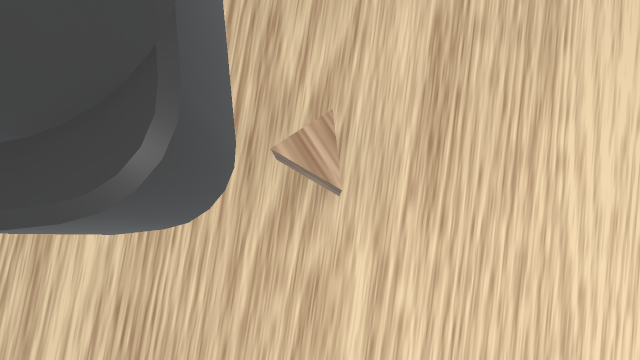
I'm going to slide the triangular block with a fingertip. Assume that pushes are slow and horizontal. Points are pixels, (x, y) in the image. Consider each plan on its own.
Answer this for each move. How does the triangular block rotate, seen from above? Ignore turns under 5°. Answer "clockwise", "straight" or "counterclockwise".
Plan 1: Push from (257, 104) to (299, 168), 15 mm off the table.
counterclockwise
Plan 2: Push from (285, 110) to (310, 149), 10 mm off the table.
straight
